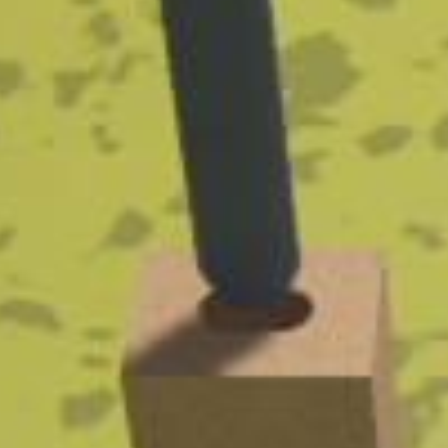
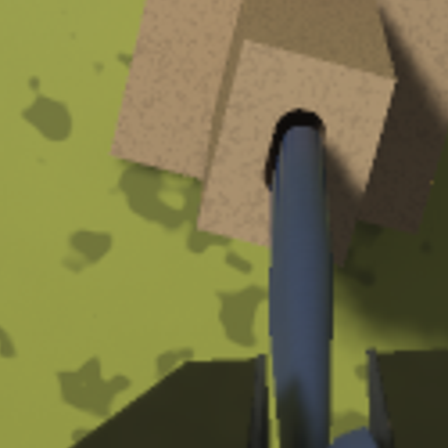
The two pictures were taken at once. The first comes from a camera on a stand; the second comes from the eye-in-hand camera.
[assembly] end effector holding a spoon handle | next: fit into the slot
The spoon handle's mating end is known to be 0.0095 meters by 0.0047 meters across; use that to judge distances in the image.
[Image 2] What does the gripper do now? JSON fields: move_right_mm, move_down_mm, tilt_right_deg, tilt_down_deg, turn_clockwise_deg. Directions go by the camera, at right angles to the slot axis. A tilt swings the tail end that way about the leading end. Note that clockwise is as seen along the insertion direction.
{"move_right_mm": -0.2, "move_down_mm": 0.1, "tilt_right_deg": 0, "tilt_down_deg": 0, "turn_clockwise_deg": 0}
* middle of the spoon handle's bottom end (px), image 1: (253, 298)
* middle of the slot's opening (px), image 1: (253, 310)
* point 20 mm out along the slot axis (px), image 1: (231, 136)
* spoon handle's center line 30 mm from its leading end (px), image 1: (218, 29)
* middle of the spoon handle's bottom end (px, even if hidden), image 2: (296, 158)
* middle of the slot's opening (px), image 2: (294, 155)
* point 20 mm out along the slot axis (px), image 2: (296, 199)
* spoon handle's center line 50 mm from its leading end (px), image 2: (300, 288)
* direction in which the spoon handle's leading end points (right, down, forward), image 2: [-0.01, -0.36, 0.93]
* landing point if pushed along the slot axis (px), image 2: (296, 154)
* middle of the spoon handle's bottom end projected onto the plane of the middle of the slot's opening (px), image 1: (255, 311)
